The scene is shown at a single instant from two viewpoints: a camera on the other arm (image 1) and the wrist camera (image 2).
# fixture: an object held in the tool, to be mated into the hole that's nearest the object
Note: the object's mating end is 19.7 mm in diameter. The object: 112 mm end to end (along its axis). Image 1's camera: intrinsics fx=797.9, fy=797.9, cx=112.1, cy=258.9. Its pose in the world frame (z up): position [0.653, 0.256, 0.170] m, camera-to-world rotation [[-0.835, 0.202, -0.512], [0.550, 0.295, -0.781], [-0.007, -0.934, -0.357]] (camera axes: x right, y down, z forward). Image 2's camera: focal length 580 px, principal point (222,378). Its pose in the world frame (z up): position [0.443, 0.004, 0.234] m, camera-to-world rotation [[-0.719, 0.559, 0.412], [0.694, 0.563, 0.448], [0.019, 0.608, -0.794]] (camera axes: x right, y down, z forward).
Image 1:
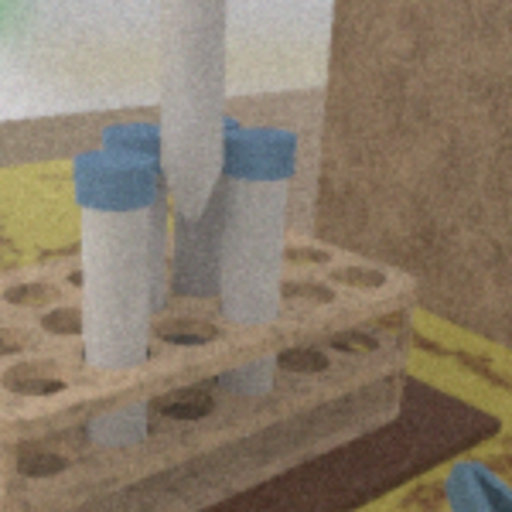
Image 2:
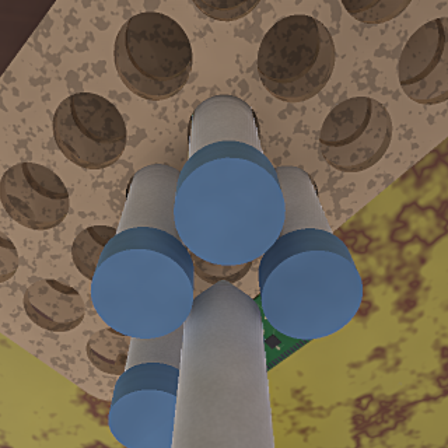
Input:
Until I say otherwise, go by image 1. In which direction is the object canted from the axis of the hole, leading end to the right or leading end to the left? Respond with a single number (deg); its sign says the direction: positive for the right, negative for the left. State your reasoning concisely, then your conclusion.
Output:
Leading end at (191,218)
50 mm back along its center line: (192,60)
If it were straight, that would be at (196,60)
The difference has a component of 3.4 px to the left
At about 3.32 px/mm, that's 3.4 / 3.32 = 1.0 mm
Its tail end leans asin(1.0 / 50) = 1° that way, so its leading end points to the right
So: 1
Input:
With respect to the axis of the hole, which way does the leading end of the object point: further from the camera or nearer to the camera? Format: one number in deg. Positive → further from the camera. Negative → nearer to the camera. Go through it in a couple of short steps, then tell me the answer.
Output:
If it were straight, the object would be seen about 72° from end-on
It's seen about 72° from end-on
Its tail end leans 72 - 72 = 0°
So: 0
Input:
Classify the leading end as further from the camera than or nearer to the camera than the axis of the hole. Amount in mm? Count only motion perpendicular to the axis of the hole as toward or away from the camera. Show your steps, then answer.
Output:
Image 1: leading end at (191,218), hole at (186,330)
Image 2: leading end at (223,288), hole at (221,256)
Let g be the gap along the axis, d the offset away from image 1's camera, and s the offset to the right in image 1
s ≈ 0.6 mm
In image 1 it looks 36.5 mm out along the axis: 0.9 g + 0.44 d = 36.5
In image 2 it looks 8.6 mm out along the axis: 0.43 g - 0.9 d - 0.05 s = 8.6
Solving: g = 36.7 mm, d = 7.9 mm
So: 7.9 mm further
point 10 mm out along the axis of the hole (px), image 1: (187,303)
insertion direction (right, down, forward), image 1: [0.01, 0.93, 0.36]
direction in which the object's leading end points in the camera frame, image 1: [0.03, 0.94, 0.35]
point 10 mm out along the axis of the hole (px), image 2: (221,270)
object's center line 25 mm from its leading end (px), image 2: (223,337)
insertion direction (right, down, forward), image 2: [-0.02, -0.61, 0.79]
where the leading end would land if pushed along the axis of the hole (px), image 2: (221,234)
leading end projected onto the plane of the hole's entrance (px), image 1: (188,320)
